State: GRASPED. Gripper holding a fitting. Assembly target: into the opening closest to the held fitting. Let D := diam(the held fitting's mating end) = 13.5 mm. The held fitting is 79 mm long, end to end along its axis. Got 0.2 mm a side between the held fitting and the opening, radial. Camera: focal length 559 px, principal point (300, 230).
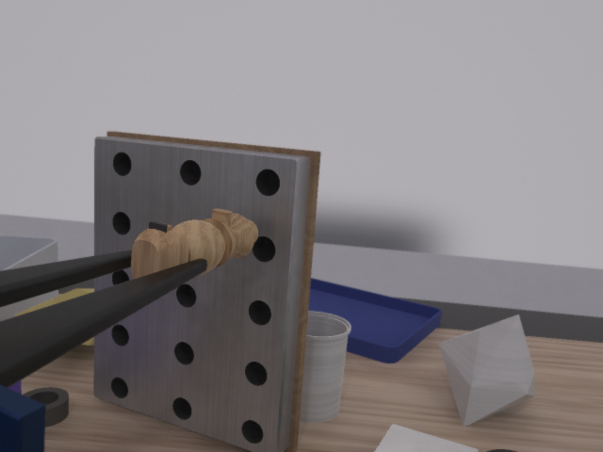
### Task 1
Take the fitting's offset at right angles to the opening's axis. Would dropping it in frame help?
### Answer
Yes
